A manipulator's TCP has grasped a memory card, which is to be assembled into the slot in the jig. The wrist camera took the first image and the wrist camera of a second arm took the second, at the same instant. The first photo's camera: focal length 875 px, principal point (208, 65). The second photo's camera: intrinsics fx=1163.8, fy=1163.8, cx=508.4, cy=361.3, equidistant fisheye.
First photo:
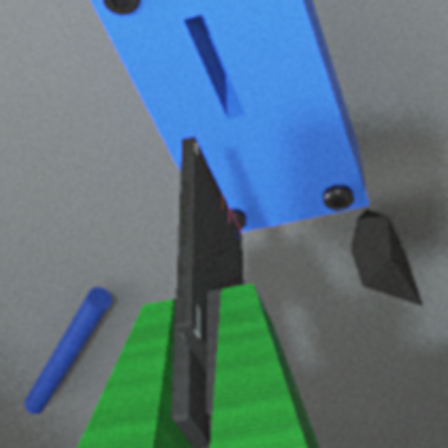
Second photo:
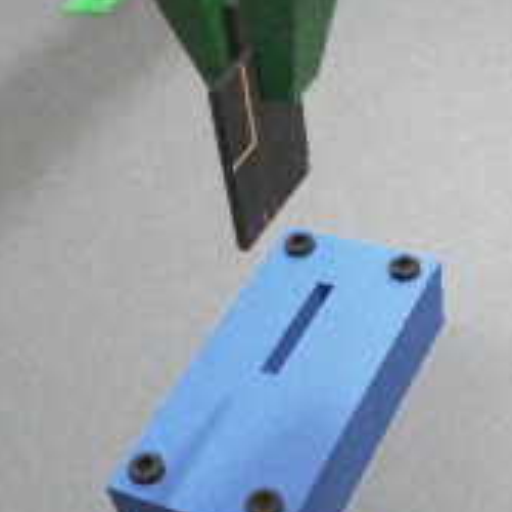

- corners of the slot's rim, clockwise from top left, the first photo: (182, 19), (202, 14), (245, 115), (227, 119)
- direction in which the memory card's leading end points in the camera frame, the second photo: [0.00, 0.69, 0.72]
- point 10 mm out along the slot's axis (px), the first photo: (216, 107)
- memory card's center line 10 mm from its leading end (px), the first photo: (213, 238)
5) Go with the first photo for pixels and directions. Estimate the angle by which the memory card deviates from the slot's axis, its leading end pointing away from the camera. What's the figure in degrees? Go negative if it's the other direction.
0
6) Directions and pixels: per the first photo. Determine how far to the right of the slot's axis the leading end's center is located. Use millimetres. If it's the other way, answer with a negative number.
-1
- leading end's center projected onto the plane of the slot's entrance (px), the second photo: (296, 325)
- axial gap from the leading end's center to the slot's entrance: 28 mm
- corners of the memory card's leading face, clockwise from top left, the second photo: (301, 168), (311, 170), (249, 253), (238, 250)
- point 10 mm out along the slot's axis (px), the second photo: (291, 287)
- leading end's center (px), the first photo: (213, 187)
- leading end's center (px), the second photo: (276, 208)
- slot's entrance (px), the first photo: (215, 69)
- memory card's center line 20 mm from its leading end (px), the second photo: (260, 113)
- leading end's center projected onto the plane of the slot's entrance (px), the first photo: (212, 69)
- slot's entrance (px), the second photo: (298, 326)
